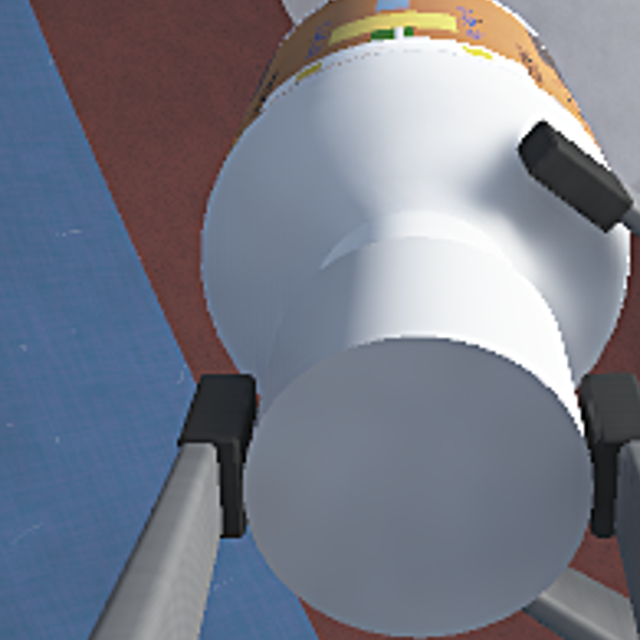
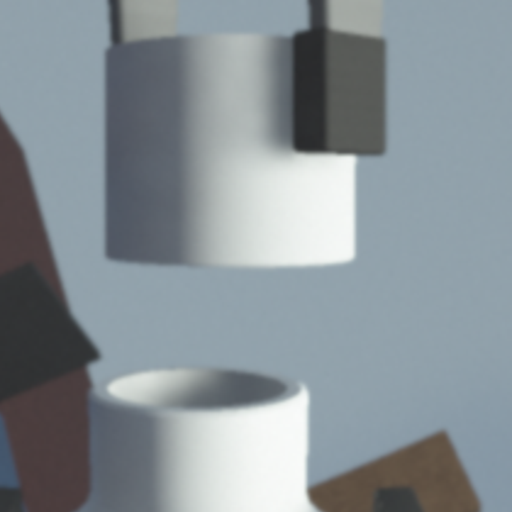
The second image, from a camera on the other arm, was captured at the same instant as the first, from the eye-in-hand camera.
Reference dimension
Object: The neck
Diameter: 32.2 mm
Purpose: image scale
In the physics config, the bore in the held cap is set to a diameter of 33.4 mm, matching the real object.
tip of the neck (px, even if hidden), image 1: (418, 356)
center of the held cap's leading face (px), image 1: (418, 374)
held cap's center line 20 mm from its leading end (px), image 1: (418, 449)
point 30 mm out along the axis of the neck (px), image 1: (421, 459)
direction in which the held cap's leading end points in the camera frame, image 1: [0.00, -0.29, 0.96]
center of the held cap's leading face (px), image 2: (229, 256)
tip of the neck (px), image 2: (197, 387)
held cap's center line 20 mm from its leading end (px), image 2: (229, 122)
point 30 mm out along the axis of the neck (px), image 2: (197, 182)
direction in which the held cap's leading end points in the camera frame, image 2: [0.00, 0.99, 0.13]
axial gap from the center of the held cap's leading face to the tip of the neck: 18.9 mm
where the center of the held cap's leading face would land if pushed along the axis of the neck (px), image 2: (228, 381)
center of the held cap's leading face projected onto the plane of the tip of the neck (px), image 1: (416, 315)

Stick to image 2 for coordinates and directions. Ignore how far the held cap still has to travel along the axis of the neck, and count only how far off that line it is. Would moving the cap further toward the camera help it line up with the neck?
Yes

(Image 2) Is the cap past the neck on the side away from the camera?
Yes

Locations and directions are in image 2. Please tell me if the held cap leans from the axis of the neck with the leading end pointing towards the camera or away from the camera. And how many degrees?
1° towards
